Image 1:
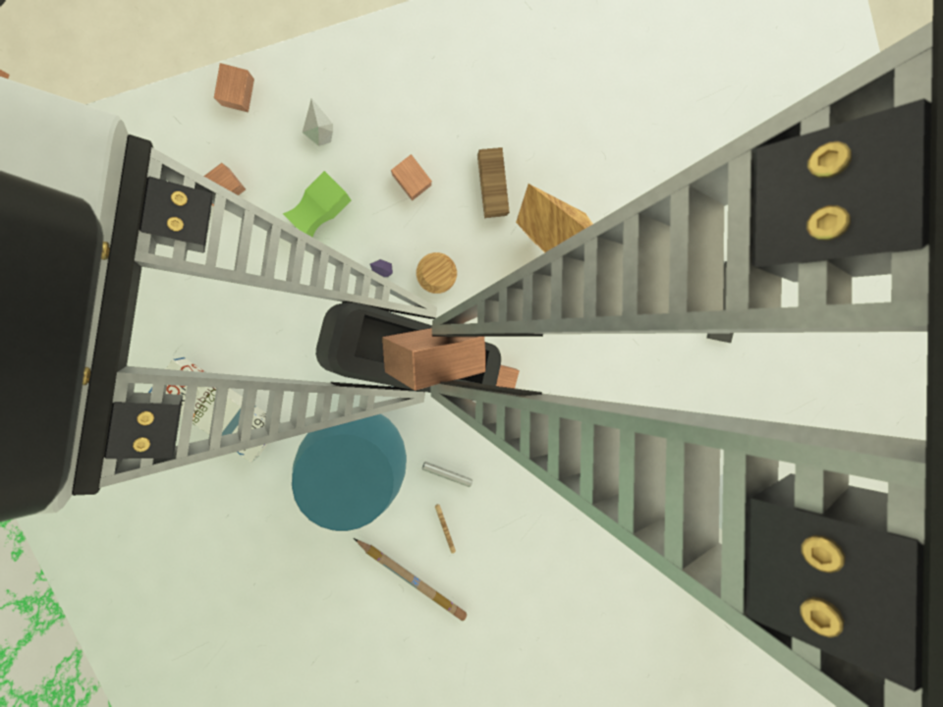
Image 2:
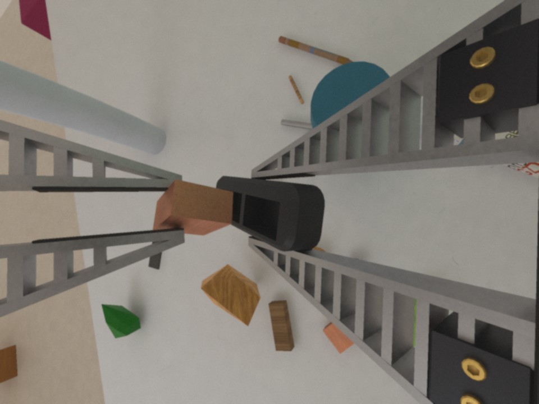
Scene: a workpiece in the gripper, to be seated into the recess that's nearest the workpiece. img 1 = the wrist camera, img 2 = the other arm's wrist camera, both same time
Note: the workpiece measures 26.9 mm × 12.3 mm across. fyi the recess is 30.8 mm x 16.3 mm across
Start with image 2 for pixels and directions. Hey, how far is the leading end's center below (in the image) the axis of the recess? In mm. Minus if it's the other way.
0.4

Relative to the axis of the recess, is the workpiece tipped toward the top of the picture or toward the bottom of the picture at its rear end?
Up

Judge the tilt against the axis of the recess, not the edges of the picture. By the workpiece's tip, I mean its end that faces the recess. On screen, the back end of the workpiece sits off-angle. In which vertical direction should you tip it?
Down

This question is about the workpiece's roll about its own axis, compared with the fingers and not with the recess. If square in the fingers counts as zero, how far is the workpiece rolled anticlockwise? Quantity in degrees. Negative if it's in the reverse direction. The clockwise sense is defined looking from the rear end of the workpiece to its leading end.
11

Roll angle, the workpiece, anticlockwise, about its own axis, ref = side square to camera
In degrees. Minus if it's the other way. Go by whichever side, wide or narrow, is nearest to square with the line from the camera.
16

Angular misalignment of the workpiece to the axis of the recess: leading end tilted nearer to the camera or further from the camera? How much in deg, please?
2 degrees further

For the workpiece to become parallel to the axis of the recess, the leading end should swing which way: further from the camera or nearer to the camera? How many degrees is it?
2 degrees nearer

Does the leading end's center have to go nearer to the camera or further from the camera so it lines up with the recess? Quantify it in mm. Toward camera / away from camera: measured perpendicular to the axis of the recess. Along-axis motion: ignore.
2.0 mm further

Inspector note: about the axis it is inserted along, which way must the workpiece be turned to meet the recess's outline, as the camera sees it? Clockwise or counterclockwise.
clockwise
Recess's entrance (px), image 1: (394, 344)
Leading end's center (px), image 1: (418, 347)
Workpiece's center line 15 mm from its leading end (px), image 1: (440, 357)
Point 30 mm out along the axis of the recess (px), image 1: (437, 351)
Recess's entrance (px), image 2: (259, 215)
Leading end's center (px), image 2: (217, 215)
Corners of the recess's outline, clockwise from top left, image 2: (245, 194), (280, 202), (275, 241), (242, 225)
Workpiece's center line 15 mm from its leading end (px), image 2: (180, 209)
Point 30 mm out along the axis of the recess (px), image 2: (194, 214)
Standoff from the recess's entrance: 21.0 mm
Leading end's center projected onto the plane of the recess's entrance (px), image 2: (261, 216)
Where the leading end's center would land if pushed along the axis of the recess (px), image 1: (390, 342)

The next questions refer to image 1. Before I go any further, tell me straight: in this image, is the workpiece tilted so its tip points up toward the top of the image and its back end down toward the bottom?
Yes

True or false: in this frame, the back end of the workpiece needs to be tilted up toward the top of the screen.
True
